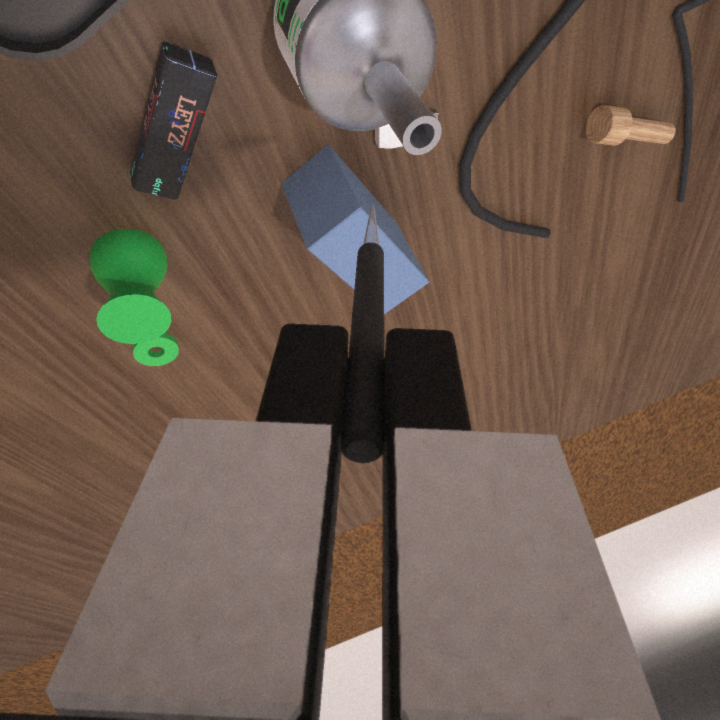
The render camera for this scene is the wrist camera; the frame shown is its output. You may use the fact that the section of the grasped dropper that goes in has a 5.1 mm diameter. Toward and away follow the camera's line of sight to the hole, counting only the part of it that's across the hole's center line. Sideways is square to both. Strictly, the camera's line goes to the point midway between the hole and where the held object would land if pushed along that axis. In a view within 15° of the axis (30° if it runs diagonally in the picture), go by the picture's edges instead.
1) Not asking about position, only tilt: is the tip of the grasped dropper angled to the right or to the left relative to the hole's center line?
Right
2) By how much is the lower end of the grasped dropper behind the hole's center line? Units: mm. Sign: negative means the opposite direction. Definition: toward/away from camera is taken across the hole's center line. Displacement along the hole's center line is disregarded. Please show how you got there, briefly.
Tip at (372, 205), hole at (422, 136)
Gap along the axis ≈ 5.2 mm
Pushed straight in, it lands at (367, 195)
Its miss has a component of 17.7 px away from the viewer
Scale that way ≈ 2.52 px/mm
Offset = 17.7 / 2.52 = 7.0 mm
Answer: 7.0
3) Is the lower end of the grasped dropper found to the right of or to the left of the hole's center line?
Left
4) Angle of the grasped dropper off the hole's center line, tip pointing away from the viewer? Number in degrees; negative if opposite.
24
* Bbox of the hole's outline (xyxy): [409, 123, 434, 148]
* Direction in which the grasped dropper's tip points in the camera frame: [0.03, -0.58, 0.81]
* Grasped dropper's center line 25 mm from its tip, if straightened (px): (399, 254)
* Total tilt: 25 degrees
